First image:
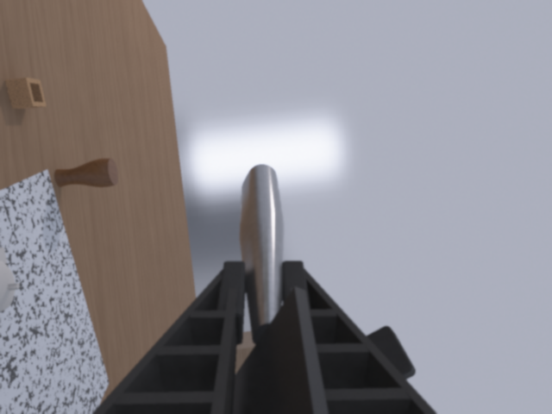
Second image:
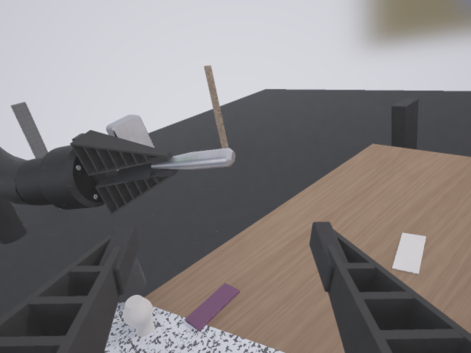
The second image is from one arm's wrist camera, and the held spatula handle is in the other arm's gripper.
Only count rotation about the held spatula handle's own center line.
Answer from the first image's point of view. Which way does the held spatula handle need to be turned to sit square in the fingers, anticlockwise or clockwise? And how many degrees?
Anticlockwise, 26.7 degrees
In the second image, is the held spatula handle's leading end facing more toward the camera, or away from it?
Toward
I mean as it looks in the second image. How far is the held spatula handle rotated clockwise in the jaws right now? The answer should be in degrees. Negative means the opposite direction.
-26.7
